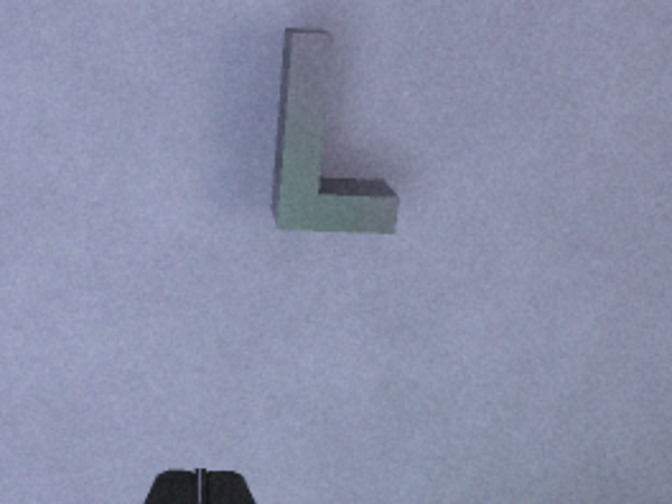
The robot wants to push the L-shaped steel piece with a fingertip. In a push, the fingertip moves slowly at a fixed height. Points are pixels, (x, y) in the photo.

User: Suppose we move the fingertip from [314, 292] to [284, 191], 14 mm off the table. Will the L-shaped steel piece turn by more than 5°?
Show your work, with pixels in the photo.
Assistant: In the photo, it goes mostly up.
The center of mass is at [315, 152].
The push's line passes left of the center of mass.
Pushing up, left of the center of mass, turns it clockwise.
Answer: Yes.
